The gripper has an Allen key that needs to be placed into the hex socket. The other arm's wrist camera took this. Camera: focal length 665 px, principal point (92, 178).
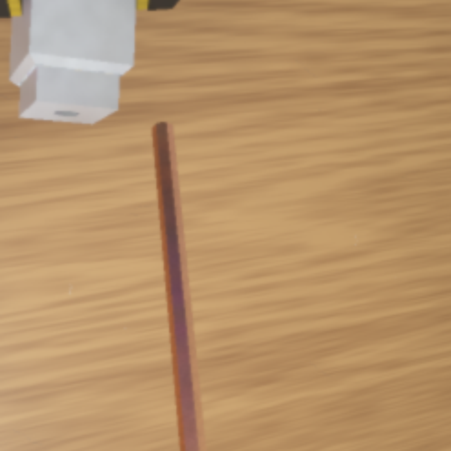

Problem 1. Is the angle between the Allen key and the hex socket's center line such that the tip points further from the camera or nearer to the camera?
further
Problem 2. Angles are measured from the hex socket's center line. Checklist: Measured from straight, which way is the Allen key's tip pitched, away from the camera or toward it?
The tip is pitched 16.8° away from the camera.
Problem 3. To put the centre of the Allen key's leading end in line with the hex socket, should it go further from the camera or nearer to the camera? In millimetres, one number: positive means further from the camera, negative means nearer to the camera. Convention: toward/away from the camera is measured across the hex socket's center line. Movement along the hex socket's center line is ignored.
-4.0
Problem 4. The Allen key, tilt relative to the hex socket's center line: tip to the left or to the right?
left
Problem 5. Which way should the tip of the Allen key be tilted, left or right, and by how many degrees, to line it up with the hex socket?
Right, 5.0 degrees
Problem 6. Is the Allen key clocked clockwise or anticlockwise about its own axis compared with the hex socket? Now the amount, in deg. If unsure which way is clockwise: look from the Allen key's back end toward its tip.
Unclear from this view: probably between 21.0 degrees clockwise and 18.0 degrees anticlockwise. I'd look again from closer, or from another side.
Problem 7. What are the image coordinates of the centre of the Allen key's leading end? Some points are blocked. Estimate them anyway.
(162, 125)
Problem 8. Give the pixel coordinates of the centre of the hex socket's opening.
(66, 113)
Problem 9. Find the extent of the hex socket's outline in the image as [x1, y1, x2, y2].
[53, 110, 79, 116]
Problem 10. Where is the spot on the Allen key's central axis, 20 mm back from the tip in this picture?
(174, 255)
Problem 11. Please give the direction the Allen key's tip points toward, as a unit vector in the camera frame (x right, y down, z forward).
[-0.04, -0.92, 0.39]
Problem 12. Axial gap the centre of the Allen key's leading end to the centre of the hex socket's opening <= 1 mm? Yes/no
yes
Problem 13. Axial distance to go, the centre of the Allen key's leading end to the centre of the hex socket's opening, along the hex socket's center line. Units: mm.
0.6 mm
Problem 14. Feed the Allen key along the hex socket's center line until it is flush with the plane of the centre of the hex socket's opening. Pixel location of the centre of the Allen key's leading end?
(162, 121)
